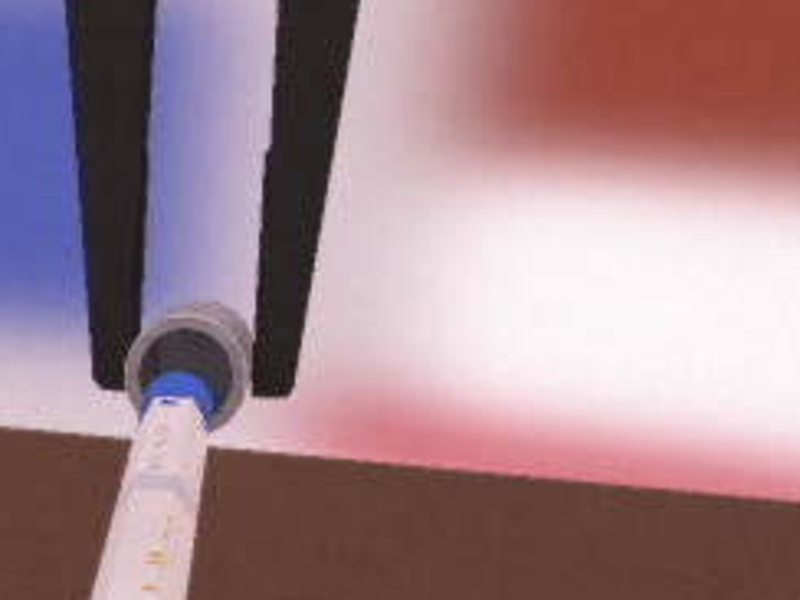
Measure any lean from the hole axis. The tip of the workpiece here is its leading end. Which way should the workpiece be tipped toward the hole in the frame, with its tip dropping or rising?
dropping

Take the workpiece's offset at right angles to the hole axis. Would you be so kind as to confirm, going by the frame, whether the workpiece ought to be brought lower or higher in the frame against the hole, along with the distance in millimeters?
Higher, 2 mm

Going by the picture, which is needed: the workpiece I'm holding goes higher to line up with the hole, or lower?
higher

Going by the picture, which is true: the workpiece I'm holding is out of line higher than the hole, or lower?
lower
